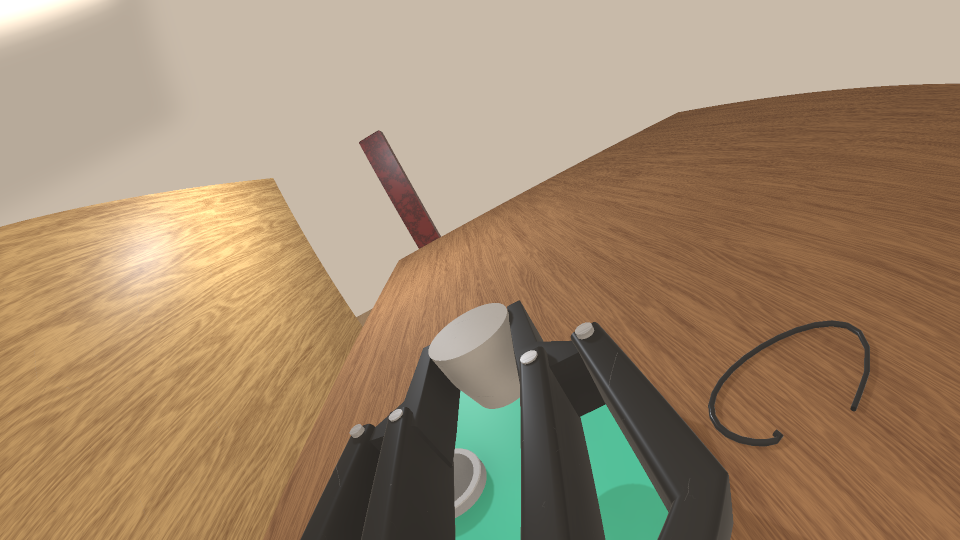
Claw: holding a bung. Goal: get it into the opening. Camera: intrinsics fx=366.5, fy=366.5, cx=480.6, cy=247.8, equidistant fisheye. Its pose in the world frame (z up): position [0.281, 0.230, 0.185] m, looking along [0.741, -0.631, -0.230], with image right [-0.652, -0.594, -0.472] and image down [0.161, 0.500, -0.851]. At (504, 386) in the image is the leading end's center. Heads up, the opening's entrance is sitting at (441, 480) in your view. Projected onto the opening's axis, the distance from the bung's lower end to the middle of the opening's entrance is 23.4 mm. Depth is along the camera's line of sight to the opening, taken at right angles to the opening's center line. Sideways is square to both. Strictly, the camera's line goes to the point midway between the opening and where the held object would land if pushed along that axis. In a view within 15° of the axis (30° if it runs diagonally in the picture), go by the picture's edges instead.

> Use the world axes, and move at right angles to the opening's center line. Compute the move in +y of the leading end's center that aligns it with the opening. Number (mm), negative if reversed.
38.0
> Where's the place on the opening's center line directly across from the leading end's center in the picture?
(408, 446)
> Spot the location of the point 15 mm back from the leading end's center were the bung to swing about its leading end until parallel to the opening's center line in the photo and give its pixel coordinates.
(486, 357)
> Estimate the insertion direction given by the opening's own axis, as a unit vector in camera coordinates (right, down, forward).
[0.47, 0.85, 0.23]
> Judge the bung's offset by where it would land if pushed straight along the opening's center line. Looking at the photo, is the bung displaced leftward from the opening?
No
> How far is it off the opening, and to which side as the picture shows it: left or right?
42.9 mm to the right
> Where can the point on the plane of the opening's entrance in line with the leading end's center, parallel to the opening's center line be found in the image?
(530, 425)
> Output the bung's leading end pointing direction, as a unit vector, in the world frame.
[-0.02, -0.02, -1.00]
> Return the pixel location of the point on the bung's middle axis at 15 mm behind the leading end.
(485, 357)
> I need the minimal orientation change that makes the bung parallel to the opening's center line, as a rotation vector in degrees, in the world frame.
[1, -1, 0]
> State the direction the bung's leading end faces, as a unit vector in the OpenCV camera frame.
[0.49, 0.84, 0.23]
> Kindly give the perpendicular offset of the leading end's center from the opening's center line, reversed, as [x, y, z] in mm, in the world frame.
[20.8, 38.0, 0.0]
